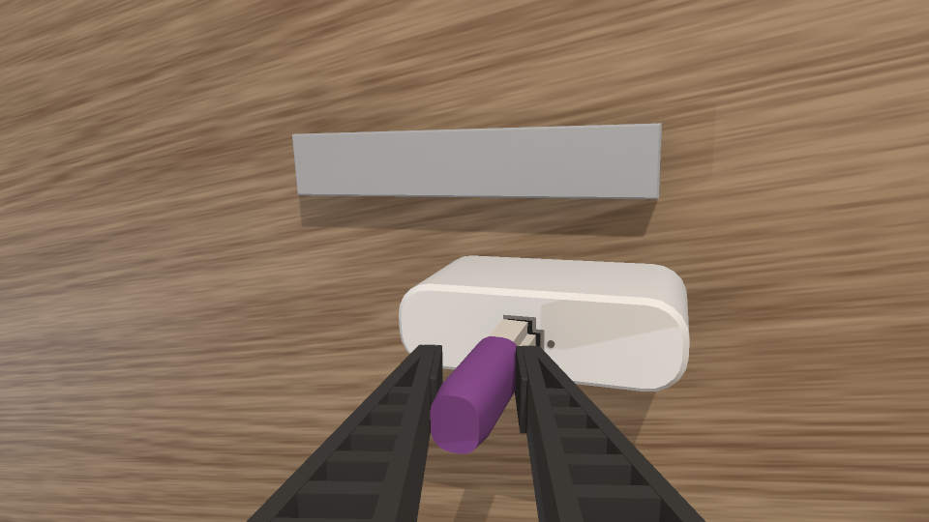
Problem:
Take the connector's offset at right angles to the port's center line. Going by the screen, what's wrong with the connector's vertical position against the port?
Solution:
It's high
